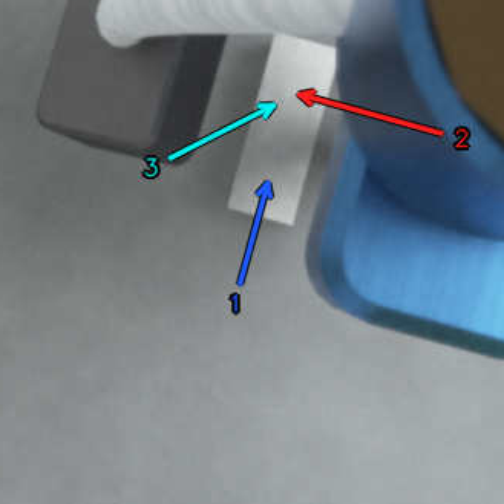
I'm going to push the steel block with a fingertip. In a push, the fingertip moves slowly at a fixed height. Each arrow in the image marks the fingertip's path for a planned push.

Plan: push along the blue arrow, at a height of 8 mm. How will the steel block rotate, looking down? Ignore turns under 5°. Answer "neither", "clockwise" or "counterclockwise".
neither
